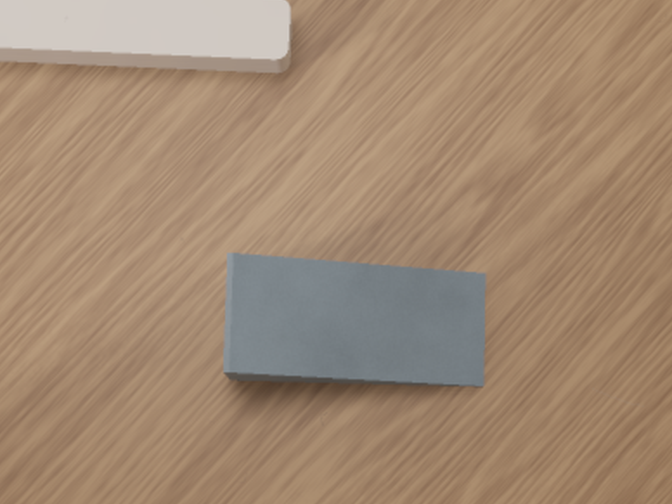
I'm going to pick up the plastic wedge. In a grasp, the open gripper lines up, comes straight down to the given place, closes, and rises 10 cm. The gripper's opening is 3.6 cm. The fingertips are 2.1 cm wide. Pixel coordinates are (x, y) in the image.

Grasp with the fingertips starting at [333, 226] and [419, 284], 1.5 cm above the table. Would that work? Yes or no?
No
